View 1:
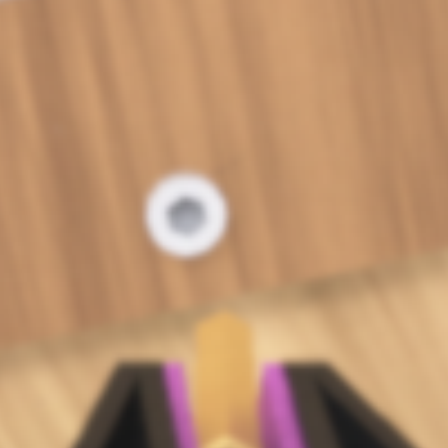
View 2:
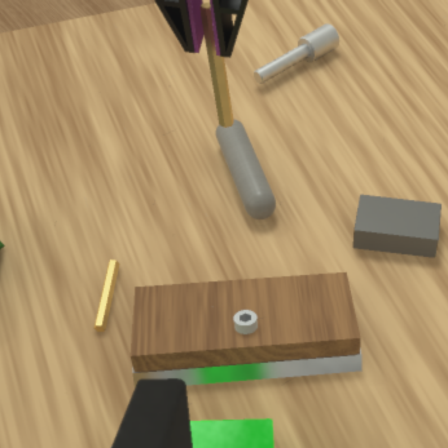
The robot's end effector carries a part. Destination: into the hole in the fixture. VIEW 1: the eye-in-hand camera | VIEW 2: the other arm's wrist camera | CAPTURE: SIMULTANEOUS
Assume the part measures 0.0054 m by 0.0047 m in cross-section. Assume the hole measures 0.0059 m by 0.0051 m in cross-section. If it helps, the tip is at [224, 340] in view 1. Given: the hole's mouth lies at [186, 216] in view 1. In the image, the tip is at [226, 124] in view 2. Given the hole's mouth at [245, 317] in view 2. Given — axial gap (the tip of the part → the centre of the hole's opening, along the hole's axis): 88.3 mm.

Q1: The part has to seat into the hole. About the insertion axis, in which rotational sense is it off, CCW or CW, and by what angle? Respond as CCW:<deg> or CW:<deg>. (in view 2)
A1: CW:14
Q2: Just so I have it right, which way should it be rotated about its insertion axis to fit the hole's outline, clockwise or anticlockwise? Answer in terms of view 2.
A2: Anticlockwise
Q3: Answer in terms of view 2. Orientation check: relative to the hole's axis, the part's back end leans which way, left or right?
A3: left
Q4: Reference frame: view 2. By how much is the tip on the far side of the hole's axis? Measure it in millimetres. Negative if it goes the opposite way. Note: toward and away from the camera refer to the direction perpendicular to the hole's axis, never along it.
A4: +5
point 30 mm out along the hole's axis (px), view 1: [199, 261]
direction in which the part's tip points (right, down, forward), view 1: [0.13, -0.28, 0.95]
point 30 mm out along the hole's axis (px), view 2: [240, 262]
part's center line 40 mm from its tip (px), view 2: [208, 8]
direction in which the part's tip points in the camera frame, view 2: [0.05, 0.69, 0.72]
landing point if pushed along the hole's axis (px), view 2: [244, 310]
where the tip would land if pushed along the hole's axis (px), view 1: [178, 181]
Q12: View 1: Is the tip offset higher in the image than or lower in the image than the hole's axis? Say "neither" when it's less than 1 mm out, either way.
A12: higher
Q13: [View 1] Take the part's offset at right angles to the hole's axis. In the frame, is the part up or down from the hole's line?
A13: It's up from the line in the frame.
